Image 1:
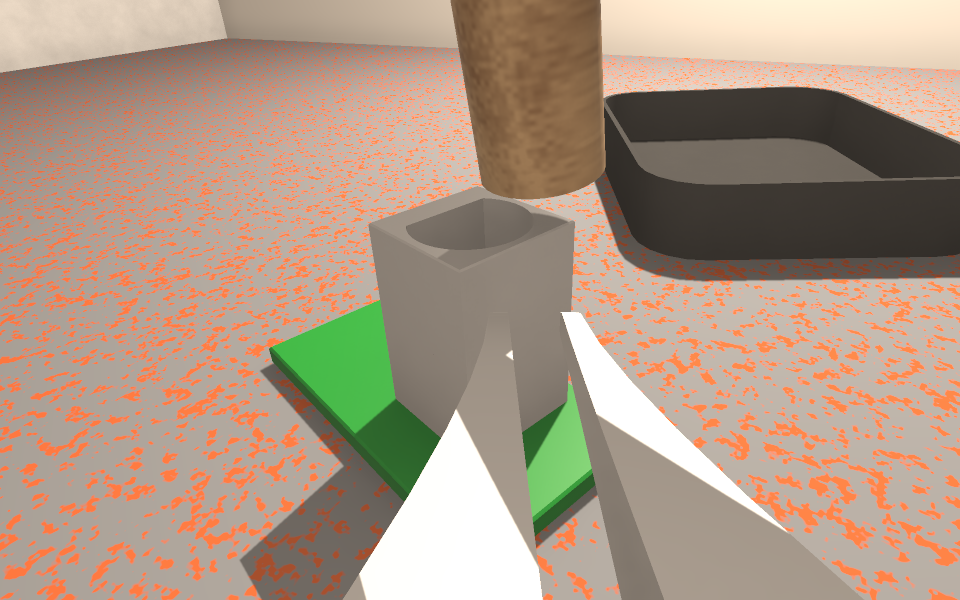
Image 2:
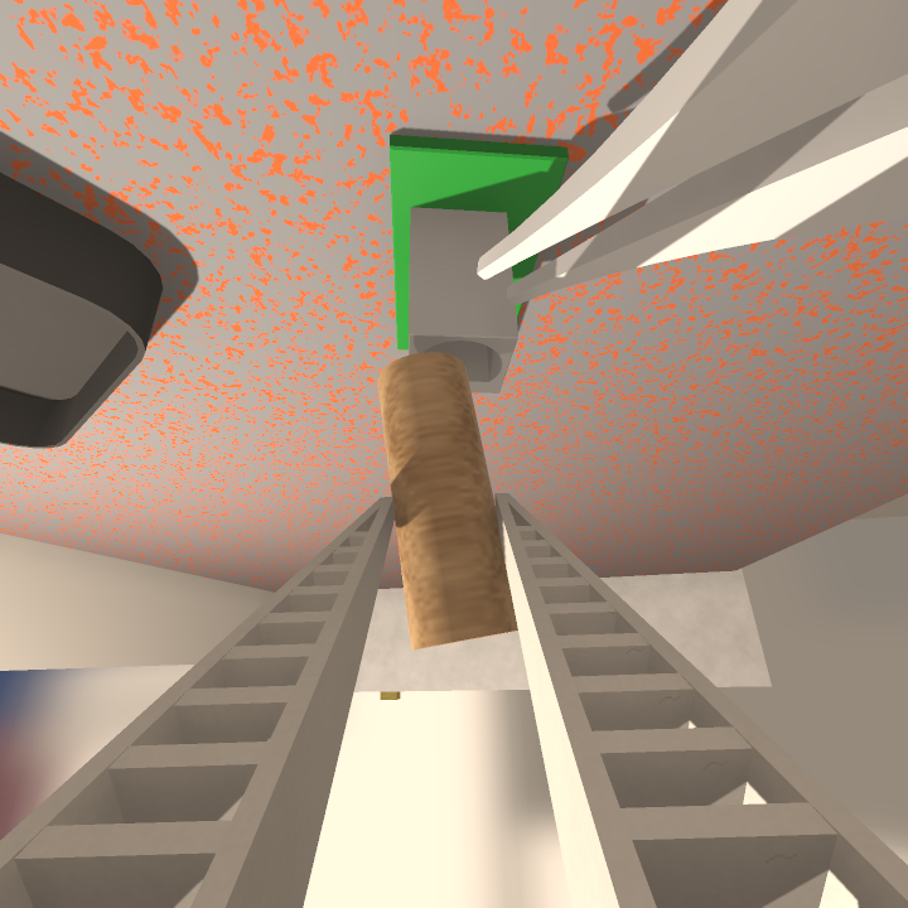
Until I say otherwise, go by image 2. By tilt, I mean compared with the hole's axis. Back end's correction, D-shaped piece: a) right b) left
b
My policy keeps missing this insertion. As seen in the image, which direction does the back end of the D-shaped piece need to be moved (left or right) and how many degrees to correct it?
Left, 8 degrees
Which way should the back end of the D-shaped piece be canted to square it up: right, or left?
It should be canted left.
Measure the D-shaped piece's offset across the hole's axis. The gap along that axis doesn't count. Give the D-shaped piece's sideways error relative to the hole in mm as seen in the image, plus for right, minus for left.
-12 mm
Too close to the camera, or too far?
Too close.
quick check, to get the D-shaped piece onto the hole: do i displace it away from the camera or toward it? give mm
away from the camera, 12 mm
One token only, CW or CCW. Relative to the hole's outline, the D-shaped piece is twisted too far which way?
CCW
